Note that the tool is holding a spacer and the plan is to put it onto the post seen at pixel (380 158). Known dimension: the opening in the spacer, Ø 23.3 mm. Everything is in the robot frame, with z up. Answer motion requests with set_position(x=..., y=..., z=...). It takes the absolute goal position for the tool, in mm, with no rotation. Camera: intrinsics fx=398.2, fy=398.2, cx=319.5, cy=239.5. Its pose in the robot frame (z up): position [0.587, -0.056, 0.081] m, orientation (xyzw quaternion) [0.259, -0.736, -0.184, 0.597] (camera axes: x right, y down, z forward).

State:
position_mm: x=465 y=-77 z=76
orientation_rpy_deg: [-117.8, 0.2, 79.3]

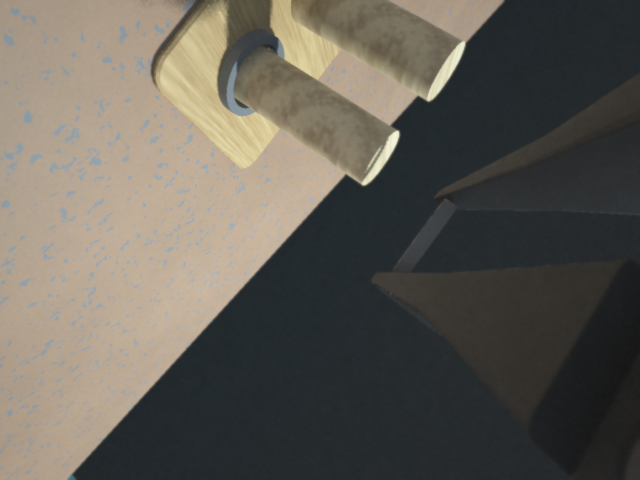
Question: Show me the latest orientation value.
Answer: [-117.8, 0.2, 79.3]
